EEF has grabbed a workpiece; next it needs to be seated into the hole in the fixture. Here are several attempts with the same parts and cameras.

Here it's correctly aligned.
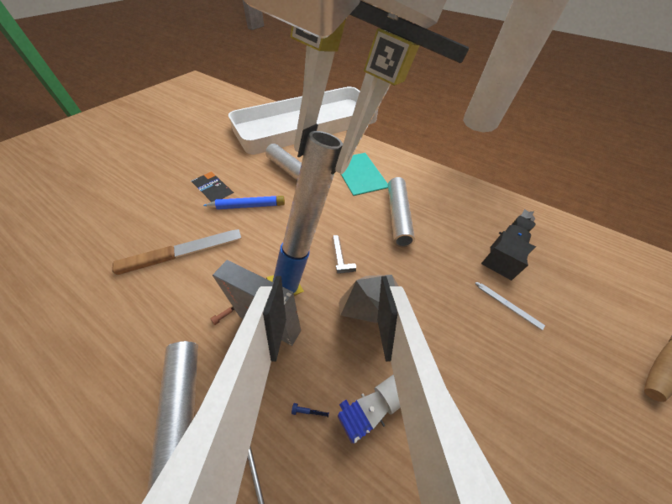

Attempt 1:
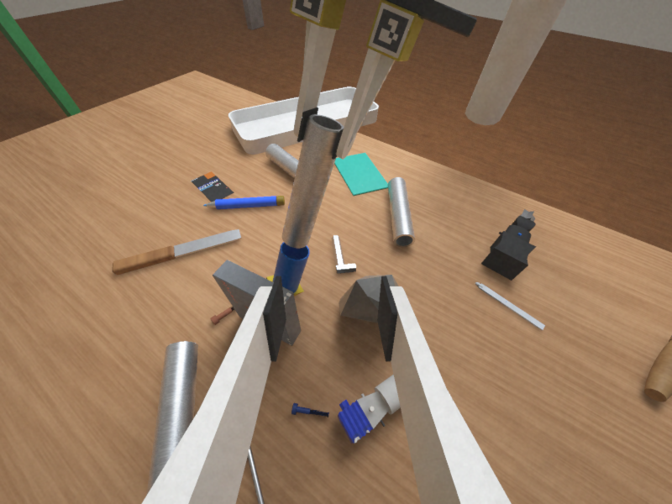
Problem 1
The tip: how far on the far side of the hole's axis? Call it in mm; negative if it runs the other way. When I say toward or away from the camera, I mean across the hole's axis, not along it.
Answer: 1.6

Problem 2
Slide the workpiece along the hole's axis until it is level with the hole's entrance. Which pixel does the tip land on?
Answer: (293, 247)

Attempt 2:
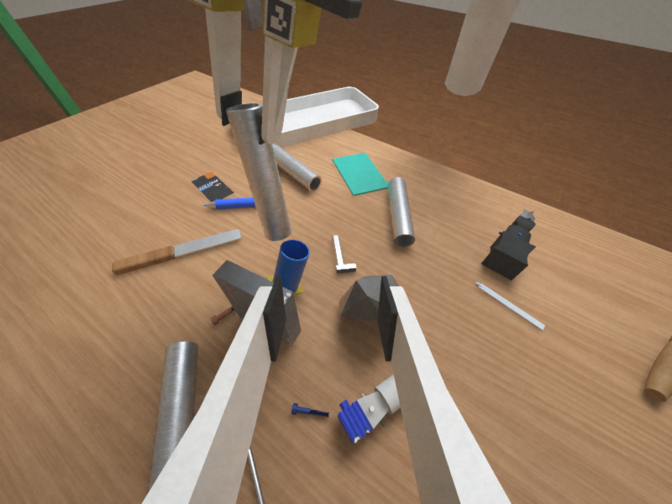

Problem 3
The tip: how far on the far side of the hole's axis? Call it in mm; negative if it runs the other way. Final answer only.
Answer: 6.7

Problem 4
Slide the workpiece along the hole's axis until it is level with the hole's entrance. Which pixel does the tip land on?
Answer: (277, 239)

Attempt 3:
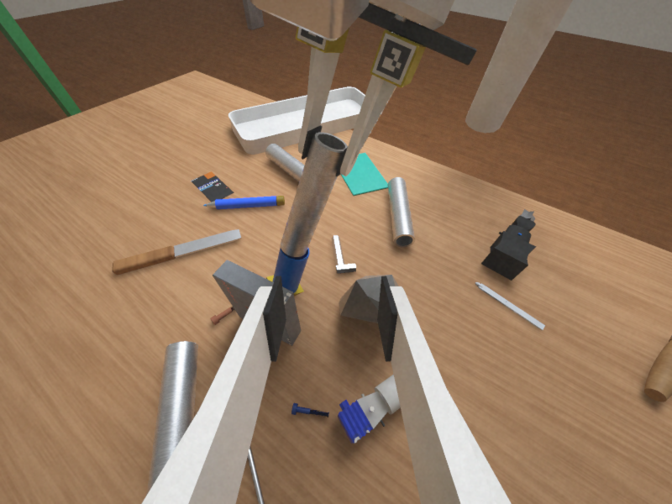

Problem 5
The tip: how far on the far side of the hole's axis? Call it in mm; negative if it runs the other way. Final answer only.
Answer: -0.2

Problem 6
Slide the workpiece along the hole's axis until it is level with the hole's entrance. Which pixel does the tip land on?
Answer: (293, 249)

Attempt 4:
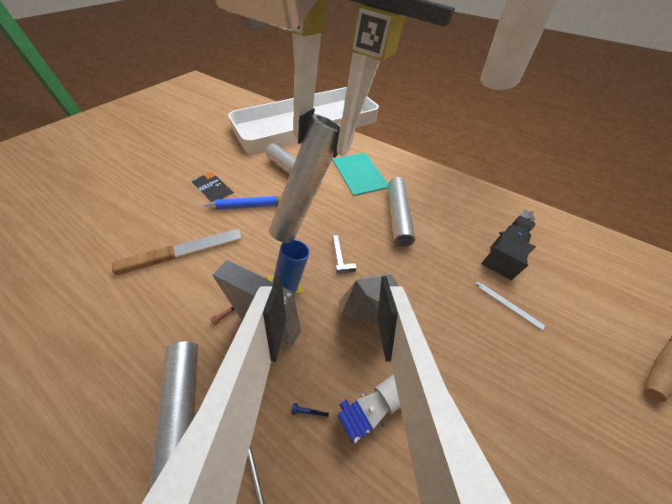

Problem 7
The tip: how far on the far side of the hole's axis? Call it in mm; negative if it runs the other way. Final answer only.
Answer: 6.2

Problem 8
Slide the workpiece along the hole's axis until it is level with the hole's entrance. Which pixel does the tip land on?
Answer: (280, 240)

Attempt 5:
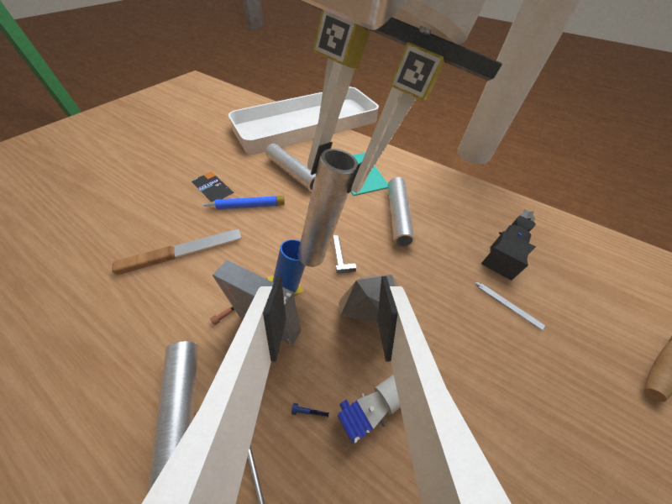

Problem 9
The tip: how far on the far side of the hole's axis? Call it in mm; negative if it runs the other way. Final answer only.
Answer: -3.5

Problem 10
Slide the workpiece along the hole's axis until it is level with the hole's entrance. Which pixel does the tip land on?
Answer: (310, 257)

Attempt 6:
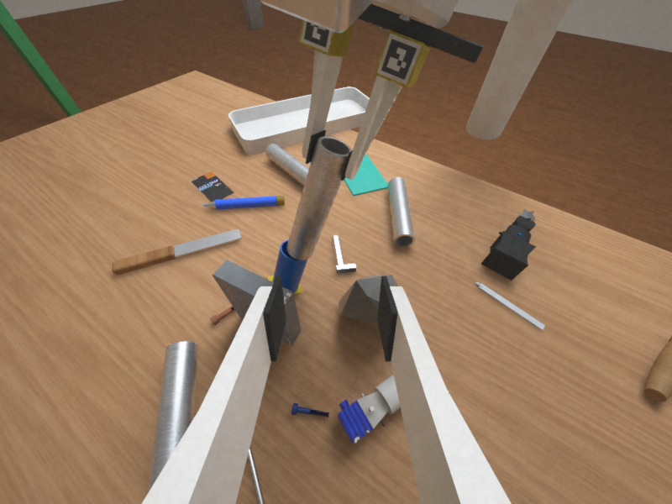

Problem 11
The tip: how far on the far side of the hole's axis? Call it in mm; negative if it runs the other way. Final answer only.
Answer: -1.1

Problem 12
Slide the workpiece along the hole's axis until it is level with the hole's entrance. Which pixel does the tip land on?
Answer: (299, 251)

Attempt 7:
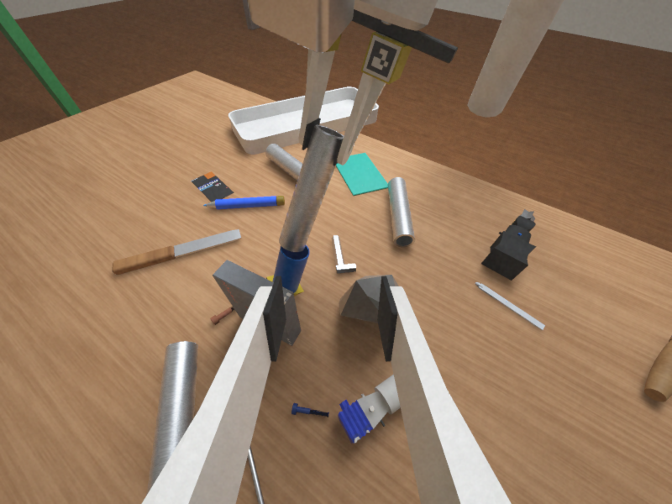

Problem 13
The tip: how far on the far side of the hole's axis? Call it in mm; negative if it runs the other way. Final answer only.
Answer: 3.7

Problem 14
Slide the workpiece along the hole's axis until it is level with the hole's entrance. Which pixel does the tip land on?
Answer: (291, 245)
